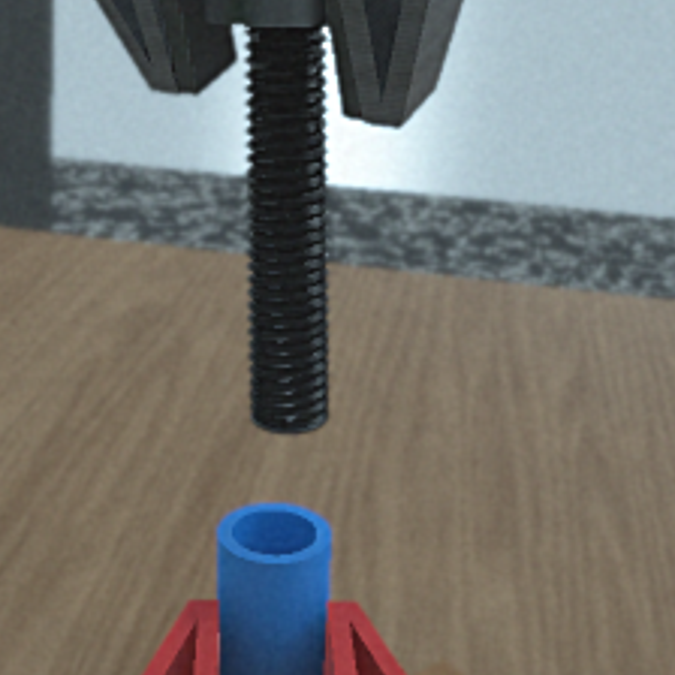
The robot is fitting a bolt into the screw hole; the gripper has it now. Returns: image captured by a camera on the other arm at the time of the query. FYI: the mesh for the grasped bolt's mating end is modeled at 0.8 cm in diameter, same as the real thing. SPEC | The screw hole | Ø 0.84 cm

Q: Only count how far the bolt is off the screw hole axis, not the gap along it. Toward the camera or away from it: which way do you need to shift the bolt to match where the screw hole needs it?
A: Toward
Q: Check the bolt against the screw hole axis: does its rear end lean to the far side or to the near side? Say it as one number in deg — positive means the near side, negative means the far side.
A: -2
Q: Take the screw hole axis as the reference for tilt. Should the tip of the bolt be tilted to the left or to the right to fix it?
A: The tip should be tilted to the left.
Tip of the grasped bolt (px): [289, 419]
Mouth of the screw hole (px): [274, 531]
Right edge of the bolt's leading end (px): [329, 419]
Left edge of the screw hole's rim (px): [231, 530]
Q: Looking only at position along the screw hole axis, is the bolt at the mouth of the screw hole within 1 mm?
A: No
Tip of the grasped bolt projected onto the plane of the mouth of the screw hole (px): [286, 522]
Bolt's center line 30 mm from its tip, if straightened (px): [298, 116]
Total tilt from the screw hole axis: 3 degrees
